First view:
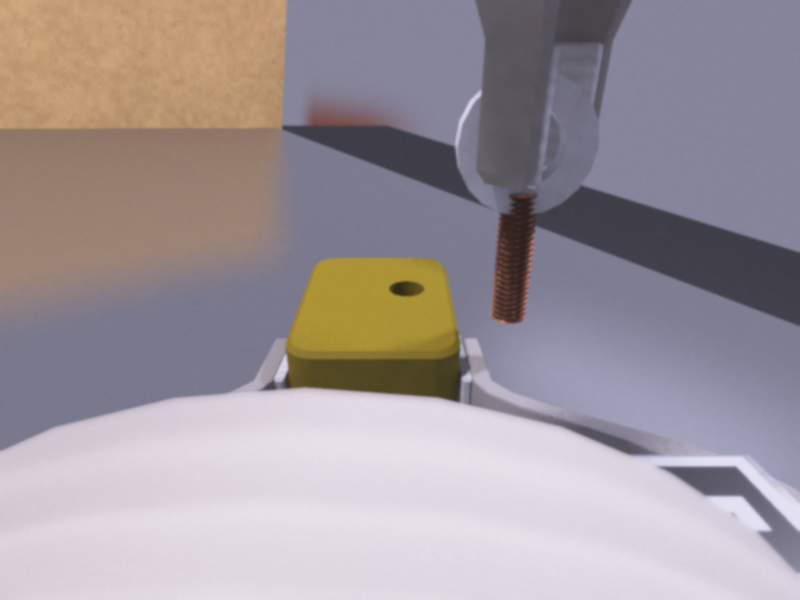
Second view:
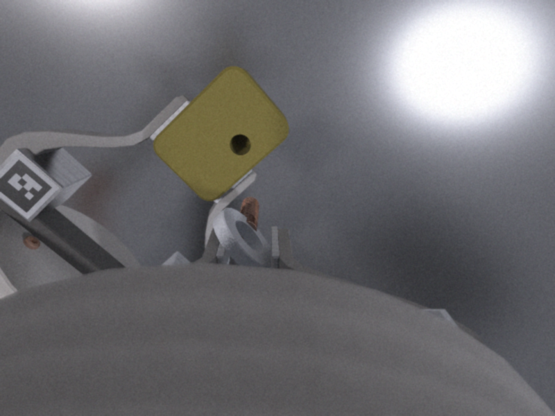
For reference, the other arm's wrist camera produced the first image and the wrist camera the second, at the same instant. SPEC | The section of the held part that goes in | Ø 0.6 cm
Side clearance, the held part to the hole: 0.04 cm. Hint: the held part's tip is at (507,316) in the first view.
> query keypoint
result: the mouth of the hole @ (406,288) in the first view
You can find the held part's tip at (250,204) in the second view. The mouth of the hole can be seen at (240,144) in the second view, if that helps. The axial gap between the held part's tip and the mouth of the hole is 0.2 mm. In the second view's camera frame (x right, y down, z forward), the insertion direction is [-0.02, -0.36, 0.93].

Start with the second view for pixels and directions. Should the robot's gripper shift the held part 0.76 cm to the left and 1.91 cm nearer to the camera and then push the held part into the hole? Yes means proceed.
Yes. It's already straight, so go ahead.
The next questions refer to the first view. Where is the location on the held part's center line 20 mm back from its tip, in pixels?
(519,202)
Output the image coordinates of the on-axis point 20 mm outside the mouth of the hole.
(407,184)
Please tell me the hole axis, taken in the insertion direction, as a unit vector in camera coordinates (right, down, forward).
[0.00, 0.89, 0.46]
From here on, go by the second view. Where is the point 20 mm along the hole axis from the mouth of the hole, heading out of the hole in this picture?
(234,158)
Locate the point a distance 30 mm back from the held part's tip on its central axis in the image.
(244,242)
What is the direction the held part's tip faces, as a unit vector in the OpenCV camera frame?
[-0.01, -0.35, 0.94]
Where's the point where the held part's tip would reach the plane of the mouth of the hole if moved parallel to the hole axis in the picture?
(250,204)
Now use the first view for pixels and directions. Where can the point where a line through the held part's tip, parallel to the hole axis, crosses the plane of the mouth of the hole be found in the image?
(507,317)
